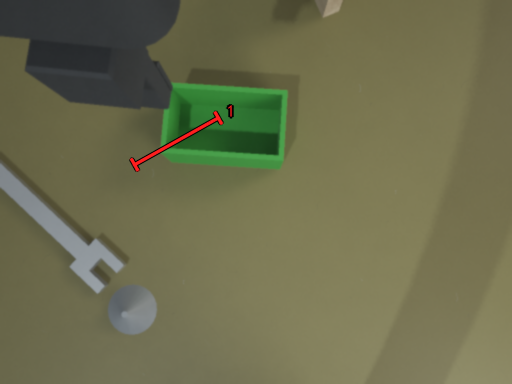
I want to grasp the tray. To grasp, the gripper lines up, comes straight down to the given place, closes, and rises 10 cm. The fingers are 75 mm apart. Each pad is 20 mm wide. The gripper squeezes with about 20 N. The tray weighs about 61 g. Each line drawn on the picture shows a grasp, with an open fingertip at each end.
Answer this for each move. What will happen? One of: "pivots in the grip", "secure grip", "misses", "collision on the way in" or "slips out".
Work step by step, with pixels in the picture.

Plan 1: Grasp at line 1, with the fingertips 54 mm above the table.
Open fingertips: (134, 164) and (218, 117)
Way in: clear.
Between the pads: nothing. They close 9 mm short of it.
Answer: misses
